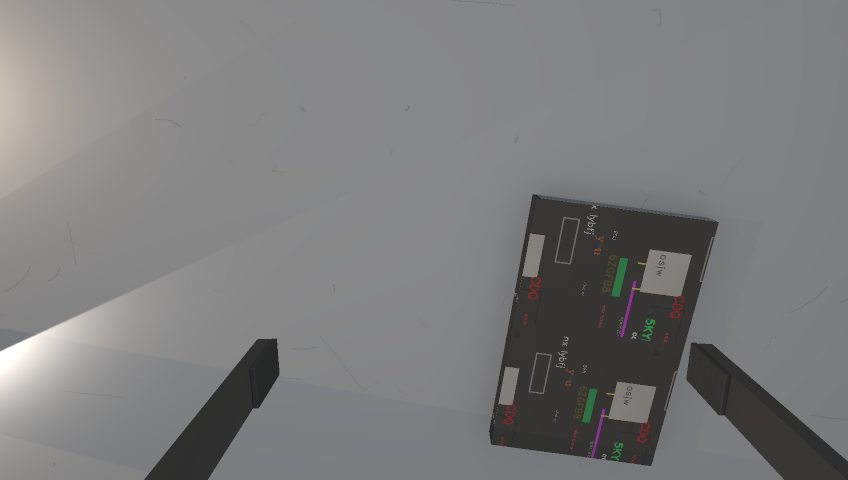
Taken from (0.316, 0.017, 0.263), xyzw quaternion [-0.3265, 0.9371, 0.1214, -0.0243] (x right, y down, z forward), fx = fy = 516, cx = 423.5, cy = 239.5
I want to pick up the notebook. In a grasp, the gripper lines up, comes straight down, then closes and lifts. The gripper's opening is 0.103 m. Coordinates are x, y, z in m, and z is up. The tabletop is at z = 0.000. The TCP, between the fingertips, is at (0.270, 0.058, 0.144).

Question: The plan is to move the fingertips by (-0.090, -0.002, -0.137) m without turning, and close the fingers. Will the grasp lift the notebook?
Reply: Yes
